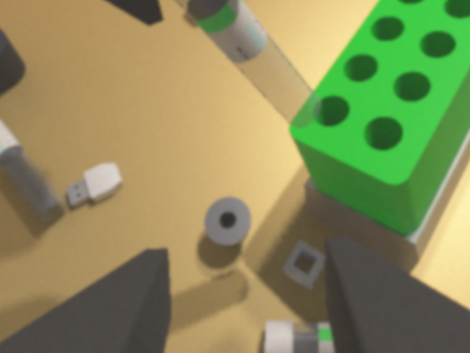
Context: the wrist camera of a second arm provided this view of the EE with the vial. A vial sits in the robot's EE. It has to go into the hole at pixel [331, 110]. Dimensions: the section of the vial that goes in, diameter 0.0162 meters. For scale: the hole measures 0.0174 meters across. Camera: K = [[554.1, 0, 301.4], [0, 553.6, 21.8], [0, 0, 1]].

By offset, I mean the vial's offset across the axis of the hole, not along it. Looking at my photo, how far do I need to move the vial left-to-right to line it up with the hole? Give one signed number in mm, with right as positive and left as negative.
+11.1 mm

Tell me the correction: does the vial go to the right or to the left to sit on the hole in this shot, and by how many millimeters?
To the right, 11.1 millimeters

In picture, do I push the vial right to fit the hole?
Yes

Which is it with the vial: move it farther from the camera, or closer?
Move it farther from the camera, 12.7 mm.

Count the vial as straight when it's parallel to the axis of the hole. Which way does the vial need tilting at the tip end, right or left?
Left
